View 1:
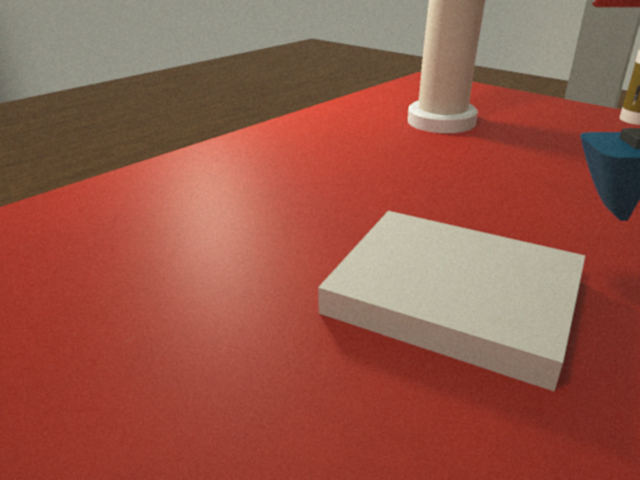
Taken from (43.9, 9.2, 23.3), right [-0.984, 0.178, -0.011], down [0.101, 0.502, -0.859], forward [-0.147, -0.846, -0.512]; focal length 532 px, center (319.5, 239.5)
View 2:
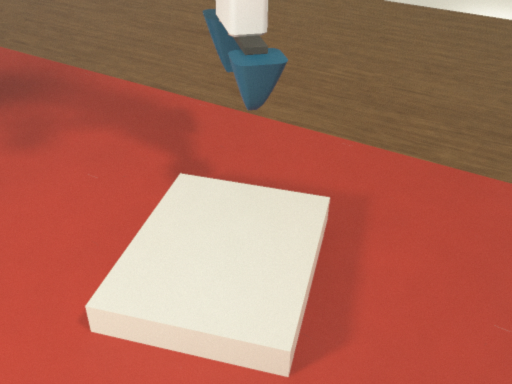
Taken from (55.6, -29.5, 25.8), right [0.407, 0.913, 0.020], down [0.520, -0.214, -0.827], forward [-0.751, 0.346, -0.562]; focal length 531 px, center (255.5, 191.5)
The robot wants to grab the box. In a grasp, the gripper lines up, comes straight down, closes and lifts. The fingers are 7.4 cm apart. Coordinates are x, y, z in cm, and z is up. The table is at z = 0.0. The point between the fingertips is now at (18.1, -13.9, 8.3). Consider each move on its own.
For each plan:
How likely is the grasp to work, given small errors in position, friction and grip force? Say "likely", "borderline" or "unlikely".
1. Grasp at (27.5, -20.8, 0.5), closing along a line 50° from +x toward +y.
unlikely
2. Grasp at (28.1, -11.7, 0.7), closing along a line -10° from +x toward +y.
unlikely
